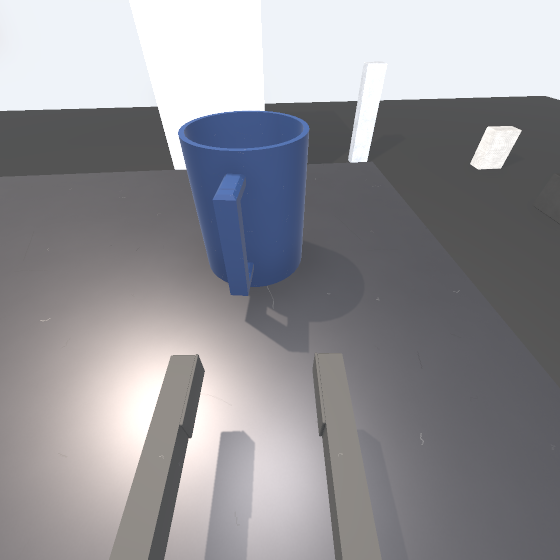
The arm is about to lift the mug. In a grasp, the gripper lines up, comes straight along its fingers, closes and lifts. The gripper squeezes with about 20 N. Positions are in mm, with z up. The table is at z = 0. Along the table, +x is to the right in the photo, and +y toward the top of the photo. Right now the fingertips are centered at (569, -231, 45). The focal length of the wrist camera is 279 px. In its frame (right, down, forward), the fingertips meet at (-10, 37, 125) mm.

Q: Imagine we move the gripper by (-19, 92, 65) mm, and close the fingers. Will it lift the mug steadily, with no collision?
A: No.
